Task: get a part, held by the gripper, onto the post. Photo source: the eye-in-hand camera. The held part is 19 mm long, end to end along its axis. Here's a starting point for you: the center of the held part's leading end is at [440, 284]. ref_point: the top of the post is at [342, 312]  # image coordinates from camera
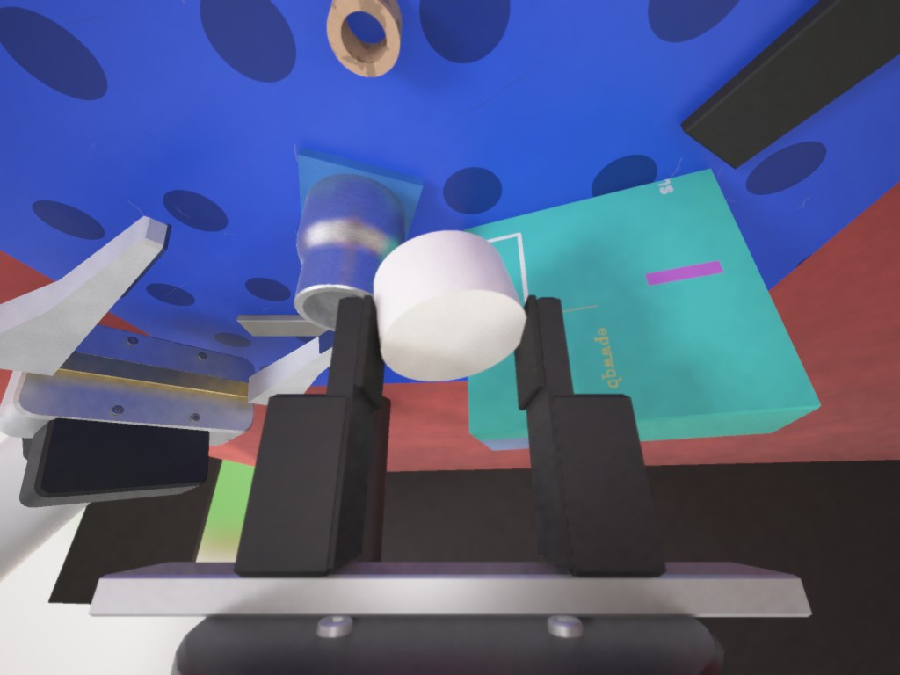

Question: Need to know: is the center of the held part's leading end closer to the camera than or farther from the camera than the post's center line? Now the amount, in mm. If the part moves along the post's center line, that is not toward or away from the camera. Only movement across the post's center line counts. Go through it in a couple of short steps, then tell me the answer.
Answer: Leading end at [440, 284], post at [342, 312]
Gap along the axis ≈ 5.5 mm
Pushed straight on, it lands at [440, 267]
Its miss has a component of 54.8 px closer to the camera
Scale that way ≈ 1.84 px/mm
Offset = 54.8 / 1.84 = 29.8 mm
Answer: 29.8 mm closer
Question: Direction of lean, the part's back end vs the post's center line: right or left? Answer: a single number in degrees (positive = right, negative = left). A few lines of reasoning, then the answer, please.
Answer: Leading end at [440, 284]
10 mm back along its center line: [447, 312]
If it were straight, that would be at [439, 317]
The difference has a component of 6.6 px right
At about 3.93 px/mm, that's 6.6 / 3.93 = 1.7 mm
Its back end leans asin(1.7 / 10) = 10° that way, so its leading end points left
Answer: 10
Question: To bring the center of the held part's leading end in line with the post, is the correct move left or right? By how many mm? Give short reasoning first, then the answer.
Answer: Leading end at [440, 284], post at [342, 312]
Gap along the axis ≈ 5.5 mm
Pushed straight on, it lands at [440, 267]
Its miss has a component of 92.2 px right
Scale that way ≈ 3.38 px/mm
Offset = 92.2 / 3.38 = 27.3 mm
Answer: 27.3 mm left
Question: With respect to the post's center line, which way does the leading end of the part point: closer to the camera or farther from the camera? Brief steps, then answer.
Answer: Leading end at [440, 284]
10 mm back along its center line: [447, 312]
If it were straight, that would be at [439, 317]
The difference has a component of 4.1 px closer to the camera
At about 2.11 px/mm, that's 4.1 / 2.11 = 1.9 mm
Its back end leans asin(1.9 / 10) = 11° that way, so its leading end points farther from the camera
Answer: farther
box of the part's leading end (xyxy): [373, 229, 503, 325]
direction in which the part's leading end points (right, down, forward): [-0.21, -0.79, 0.58]
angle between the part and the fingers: 17°
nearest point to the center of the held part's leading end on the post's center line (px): [340, 327]
